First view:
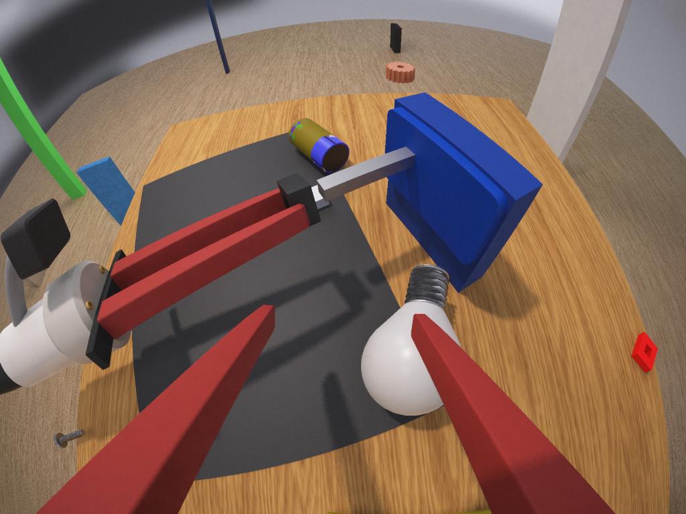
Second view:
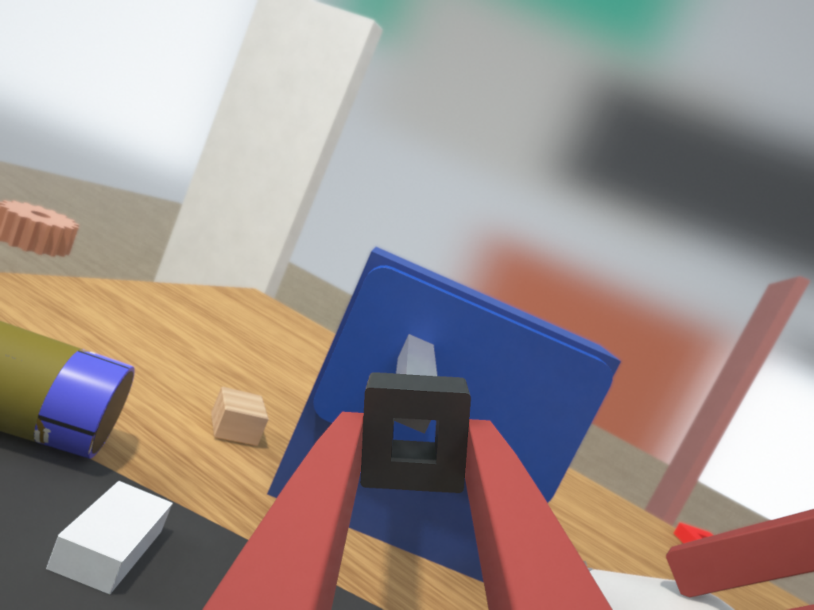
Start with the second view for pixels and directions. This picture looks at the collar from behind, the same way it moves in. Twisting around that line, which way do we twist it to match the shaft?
Clockwise.
